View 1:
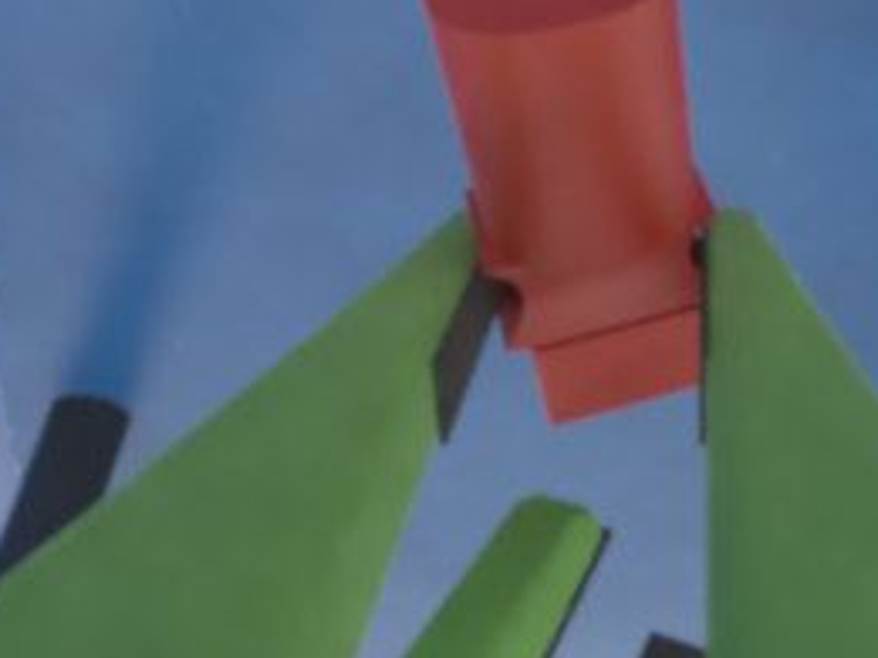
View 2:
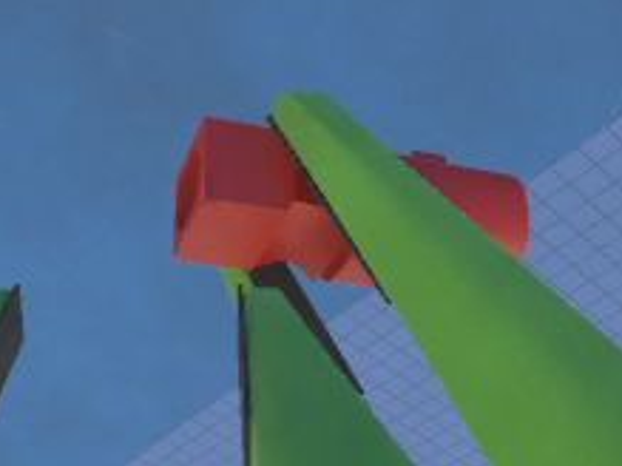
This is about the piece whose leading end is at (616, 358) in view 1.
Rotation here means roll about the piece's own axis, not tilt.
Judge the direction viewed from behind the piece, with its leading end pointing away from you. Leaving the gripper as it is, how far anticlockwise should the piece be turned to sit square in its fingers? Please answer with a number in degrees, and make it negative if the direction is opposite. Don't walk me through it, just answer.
-17
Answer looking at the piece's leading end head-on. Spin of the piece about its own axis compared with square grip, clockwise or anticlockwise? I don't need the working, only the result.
clockwise
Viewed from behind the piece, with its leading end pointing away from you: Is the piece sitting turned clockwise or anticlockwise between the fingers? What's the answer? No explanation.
anticlockwise
